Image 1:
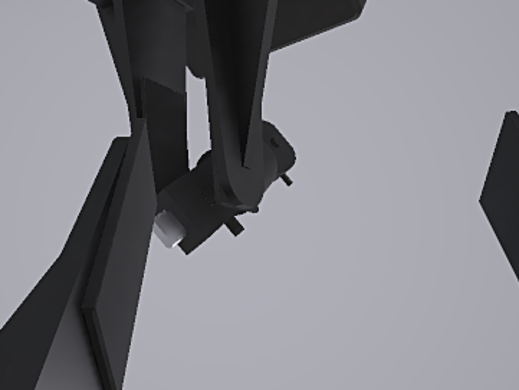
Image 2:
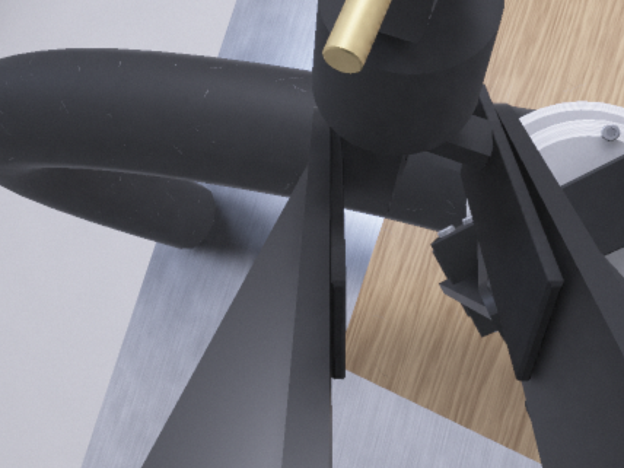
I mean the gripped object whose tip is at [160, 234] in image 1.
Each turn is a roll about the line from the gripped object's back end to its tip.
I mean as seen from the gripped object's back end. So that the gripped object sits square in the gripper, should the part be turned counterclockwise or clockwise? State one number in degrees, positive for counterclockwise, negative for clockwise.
+22
